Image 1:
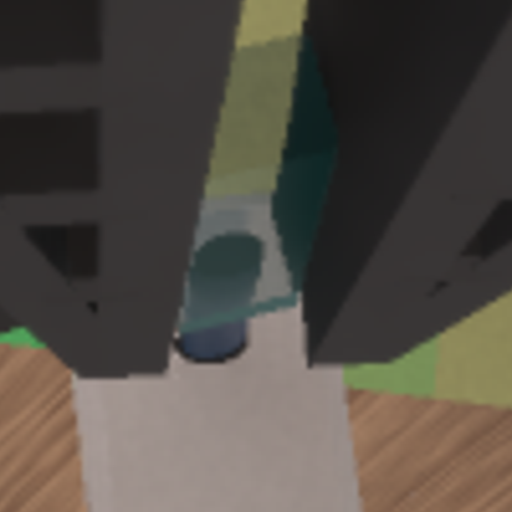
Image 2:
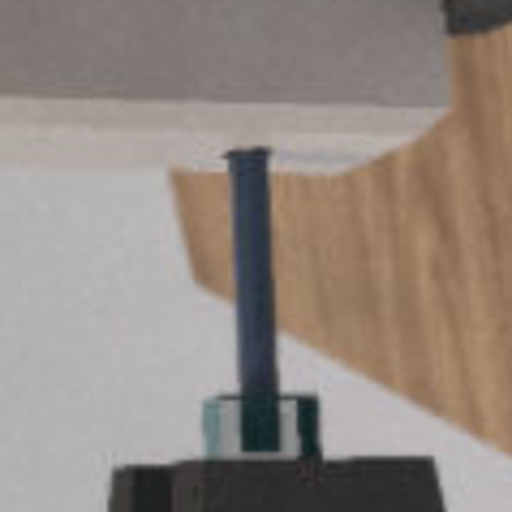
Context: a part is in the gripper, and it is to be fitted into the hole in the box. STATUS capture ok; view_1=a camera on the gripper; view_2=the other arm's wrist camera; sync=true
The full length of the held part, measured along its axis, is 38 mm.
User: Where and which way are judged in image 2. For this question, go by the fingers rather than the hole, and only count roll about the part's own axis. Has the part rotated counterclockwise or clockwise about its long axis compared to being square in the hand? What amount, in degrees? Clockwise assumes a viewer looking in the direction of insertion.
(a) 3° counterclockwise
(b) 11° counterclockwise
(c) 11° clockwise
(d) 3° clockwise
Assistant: b
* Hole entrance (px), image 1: (211, 341)
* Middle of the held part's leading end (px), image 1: (213, 339)
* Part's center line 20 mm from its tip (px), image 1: (231, 234)
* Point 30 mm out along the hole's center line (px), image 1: (239, 170)
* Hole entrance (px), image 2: (247, 153)
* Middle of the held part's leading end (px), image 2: (248, 156)
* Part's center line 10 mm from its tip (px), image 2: (256, 333)
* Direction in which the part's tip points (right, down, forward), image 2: [-0.01, -0.97, 0.24]
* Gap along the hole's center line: 0 mm
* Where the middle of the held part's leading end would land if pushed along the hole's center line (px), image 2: (248, 154)
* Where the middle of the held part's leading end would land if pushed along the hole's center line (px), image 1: (213, 340)
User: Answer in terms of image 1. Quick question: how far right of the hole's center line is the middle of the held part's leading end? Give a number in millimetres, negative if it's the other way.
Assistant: 0
